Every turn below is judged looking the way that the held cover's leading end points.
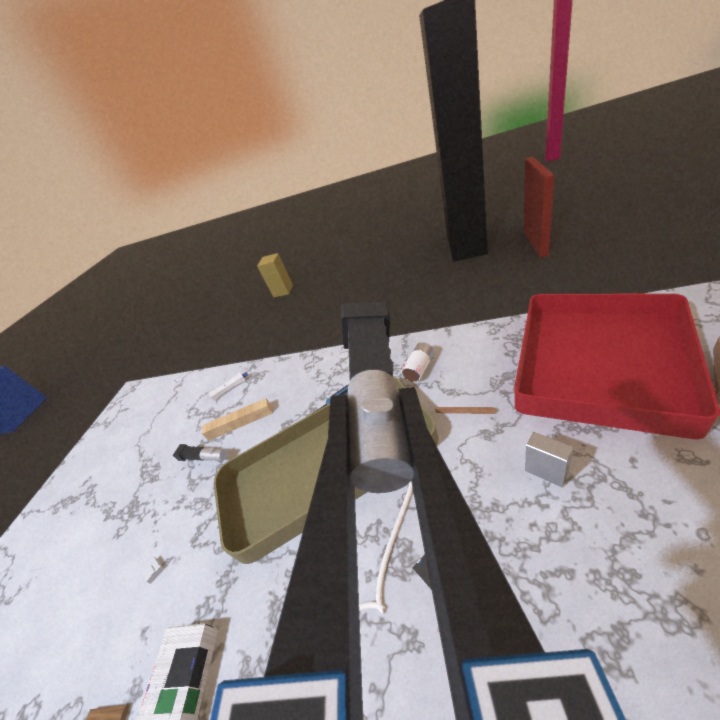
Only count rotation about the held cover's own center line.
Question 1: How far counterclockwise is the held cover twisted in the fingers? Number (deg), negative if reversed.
-5
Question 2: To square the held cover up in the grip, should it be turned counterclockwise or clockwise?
counterclockwise
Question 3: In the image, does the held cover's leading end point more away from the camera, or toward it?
away
